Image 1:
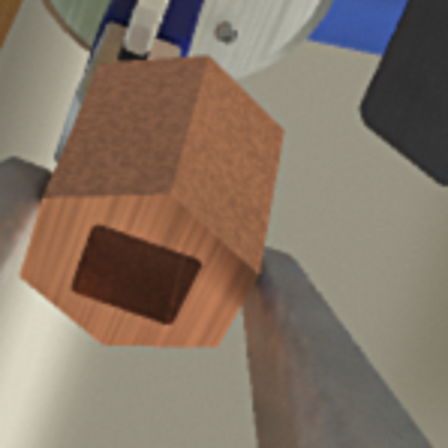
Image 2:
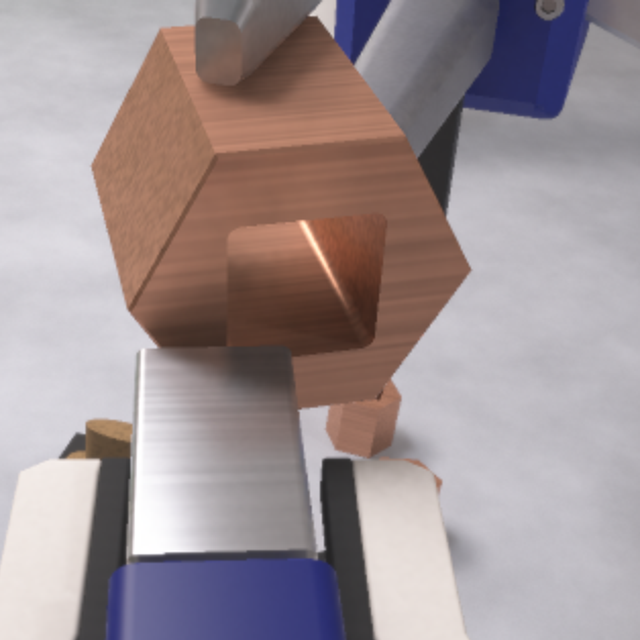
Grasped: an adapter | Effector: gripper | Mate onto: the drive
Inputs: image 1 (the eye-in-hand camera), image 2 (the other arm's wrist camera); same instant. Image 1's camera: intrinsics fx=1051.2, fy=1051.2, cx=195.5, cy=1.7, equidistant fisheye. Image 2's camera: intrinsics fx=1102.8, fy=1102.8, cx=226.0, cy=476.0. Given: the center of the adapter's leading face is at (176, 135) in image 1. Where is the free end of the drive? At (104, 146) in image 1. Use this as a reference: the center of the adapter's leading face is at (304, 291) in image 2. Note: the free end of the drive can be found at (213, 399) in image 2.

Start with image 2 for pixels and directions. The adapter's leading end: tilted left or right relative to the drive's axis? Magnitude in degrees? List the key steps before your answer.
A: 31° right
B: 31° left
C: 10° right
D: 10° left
Leading end at (304, 291)
20 mm back along its center line: (251, 179)
If it were straight, that would be at (286, 176)
The difference has a component of 35.6 px left
At about 10.47 px/mm, that's 35.6 / 10.47 = 3.4 mm
Its rear end leans asin(3.4 / 20) = 10° that way, so its leading end points right
Answer: C
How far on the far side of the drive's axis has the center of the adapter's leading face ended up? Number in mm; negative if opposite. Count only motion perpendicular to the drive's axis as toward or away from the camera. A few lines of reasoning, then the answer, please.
Image 2: leading end at (304, 291), drive at (213, 399)
Image 1: leading end at (176, 135), drive at (104, 146)
Let g be the gap along the axis, d the offset away from image 2's camera, and s the offset to the right in image 2
s ≈ 8.4 mm
In image 2 it looks 8.5 mm out along the axis: 0.62 g - 0.78 d + 0.06 s = 8.5
In image 1 it looks 8.5 mm across the axis (right is positive): -1.0 d + 0.08 s = 8.5
Solving: g = 3.0 mm, d = -7.8 mm
Answer: -7.8
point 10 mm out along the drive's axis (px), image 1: (89, 185)
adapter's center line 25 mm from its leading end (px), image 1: (135, 271)
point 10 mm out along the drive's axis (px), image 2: (211, 331)
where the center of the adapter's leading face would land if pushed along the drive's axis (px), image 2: (308, 313)
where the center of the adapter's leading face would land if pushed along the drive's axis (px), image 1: (179, 123)
